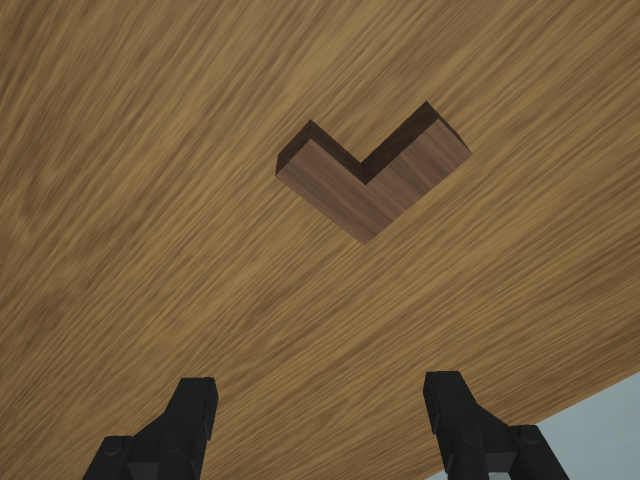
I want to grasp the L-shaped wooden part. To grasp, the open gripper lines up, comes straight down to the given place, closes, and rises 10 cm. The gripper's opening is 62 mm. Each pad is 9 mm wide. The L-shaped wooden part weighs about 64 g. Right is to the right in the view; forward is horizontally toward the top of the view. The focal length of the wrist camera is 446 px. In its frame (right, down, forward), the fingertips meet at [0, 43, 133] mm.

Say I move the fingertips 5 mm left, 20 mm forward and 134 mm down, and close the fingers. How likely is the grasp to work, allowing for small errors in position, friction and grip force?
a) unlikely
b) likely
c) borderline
a

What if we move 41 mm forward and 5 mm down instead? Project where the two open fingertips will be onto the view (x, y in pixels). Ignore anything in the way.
[197, 269] and [442, 263]

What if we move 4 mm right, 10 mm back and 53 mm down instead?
[251, 292] and [402, 288]

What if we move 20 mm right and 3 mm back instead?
[285, 393] and [489, 387]

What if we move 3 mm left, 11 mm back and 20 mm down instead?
[222, 360] and [399, 355]
